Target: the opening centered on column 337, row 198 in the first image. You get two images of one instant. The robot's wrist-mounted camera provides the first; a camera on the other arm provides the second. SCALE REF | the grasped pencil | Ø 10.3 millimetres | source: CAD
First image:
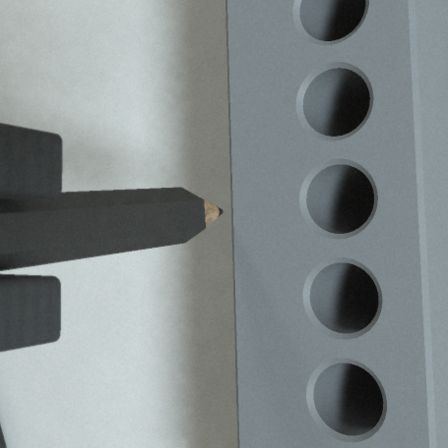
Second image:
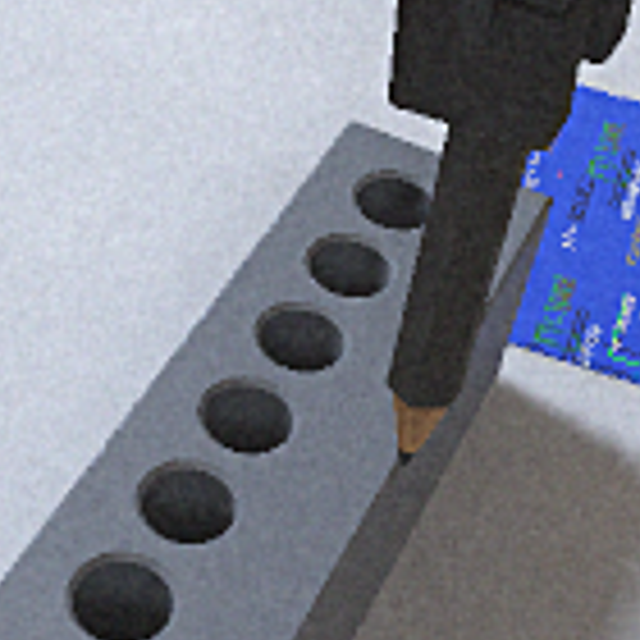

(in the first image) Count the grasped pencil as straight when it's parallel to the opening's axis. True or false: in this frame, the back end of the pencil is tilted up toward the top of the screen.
False
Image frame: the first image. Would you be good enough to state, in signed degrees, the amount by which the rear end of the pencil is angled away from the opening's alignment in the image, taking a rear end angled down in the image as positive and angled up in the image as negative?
+4.6°
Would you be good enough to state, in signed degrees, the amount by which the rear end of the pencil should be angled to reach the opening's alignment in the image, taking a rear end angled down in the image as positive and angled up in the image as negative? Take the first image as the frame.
-4.6°
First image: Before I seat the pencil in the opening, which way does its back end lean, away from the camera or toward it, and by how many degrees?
Toward the camera, by 2.1 degrees.
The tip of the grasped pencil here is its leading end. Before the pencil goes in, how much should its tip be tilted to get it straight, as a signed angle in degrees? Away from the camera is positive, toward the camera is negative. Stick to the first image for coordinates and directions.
-2.1°
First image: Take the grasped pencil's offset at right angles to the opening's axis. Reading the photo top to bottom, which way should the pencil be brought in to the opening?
Toward the top
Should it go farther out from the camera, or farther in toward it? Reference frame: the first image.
Farther in toward the camera, 22 mm.
